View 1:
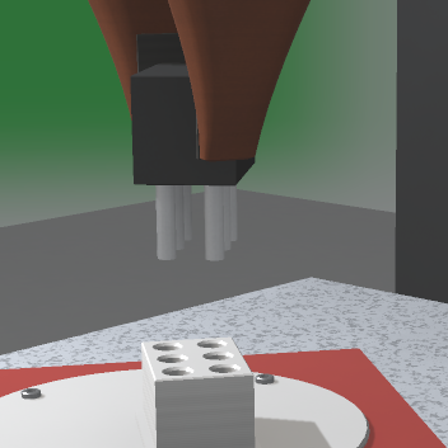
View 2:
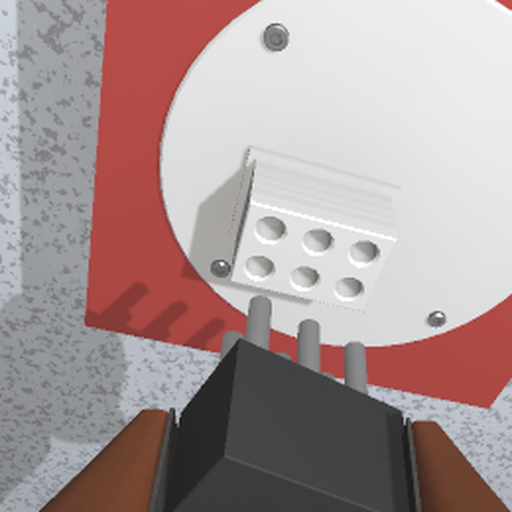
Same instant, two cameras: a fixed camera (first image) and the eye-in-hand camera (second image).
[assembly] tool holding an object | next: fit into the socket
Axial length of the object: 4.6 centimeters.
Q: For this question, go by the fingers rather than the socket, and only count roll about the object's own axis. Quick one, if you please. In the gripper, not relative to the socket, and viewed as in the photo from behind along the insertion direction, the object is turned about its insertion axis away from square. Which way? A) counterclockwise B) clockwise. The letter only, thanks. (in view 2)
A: B

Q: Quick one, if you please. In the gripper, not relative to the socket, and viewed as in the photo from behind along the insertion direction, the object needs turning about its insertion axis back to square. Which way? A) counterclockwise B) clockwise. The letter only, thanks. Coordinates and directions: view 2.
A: A

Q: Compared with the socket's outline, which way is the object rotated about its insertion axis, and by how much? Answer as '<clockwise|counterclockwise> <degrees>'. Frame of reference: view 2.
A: clockwise 16

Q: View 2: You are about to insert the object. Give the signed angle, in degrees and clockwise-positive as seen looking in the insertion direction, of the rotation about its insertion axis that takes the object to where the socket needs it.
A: -16°

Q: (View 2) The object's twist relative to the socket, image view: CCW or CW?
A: CW

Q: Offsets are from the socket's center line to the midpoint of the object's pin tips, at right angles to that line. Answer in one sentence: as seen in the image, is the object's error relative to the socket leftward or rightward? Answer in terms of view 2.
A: Its error is leftward.

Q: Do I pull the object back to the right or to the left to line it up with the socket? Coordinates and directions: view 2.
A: right
